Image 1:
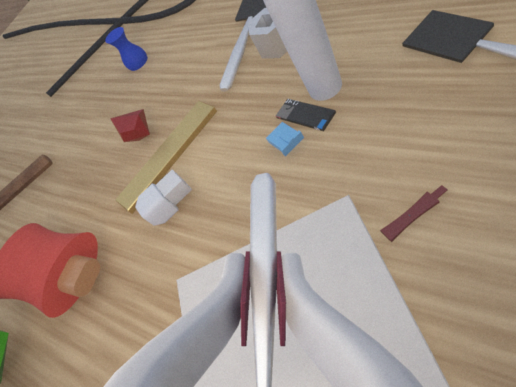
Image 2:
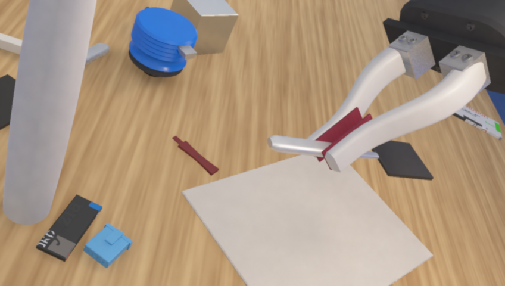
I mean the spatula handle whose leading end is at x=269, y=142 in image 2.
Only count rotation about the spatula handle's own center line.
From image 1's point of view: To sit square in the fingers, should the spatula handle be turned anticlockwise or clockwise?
Clockwise
